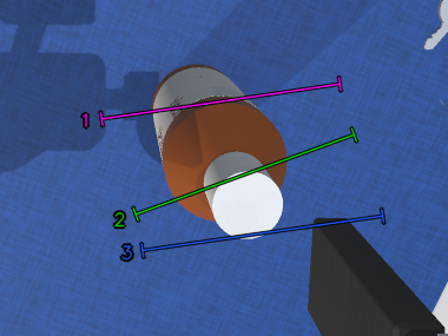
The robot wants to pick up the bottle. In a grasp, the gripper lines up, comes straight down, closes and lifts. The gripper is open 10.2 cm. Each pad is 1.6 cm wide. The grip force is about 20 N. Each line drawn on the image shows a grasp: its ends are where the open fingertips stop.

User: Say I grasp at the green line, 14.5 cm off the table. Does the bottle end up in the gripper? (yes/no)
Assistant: yes
